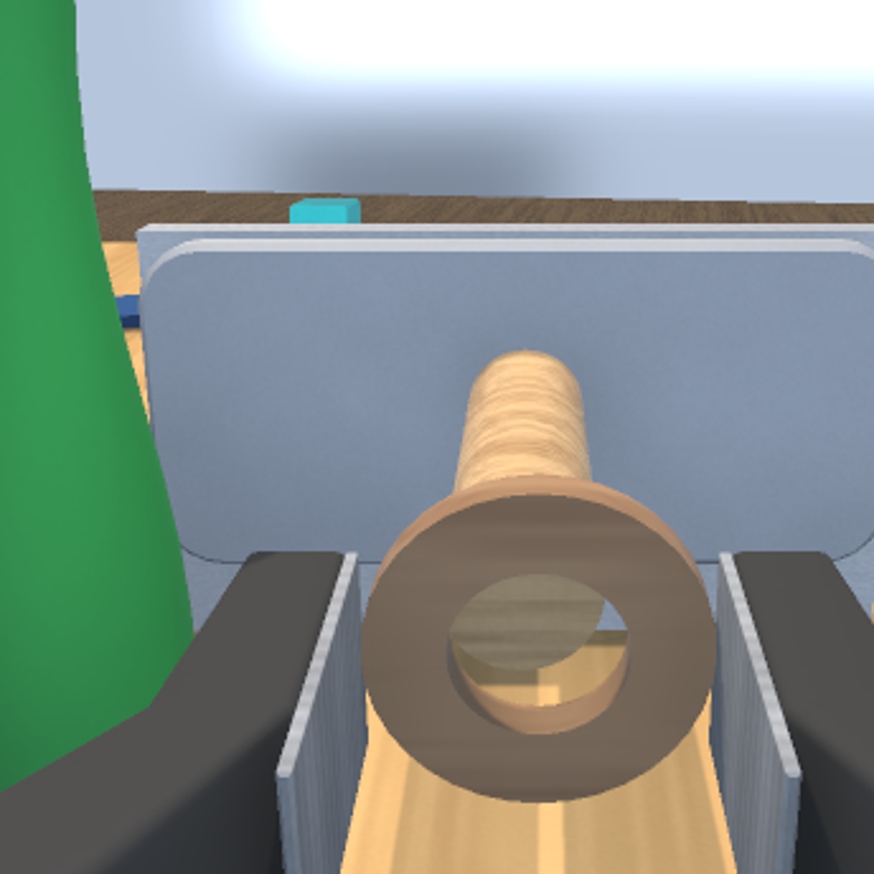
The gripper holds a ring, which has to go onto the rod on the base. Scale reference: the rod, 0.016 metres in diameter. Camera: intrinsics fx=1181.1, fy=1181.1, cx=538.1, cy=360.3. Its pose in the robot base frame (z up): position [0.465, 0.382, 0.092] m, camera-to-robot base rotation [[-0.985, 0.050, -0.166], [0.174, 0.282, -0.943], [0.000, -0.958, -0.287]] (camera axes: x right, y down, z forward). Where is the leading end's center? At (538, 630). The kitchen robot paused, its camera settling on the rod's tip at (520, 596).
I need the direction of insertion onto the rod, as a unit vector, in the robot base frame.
[-0.17, -0.99, 0.00]
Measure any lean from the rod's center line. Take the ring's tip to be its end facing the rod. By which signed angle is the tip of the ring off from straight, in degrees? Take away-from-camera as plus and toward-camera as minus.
-2°
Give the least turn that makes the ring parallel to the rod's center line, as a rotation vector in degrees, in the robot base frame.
[2, 0, 0]
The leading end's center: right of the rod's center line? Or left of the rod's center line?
right
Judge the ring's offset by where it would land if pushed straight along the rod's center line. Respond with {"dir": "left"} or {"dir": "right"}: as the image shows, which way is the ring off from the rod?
{"dir": "right"}
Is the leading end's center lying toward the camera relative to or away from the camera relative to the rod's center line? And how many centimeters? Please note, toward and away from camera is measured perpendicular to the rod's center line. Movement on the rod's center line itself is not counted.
away, 0.11 cm
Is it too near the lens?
No
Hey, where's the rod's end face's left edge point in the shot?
(436, 595)
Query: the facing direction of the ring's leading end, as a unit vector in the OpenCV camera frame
[0.00, -0.33, 0.95]
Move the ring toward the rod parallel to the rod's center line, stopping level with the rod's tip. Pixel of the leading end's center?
(538, 607)
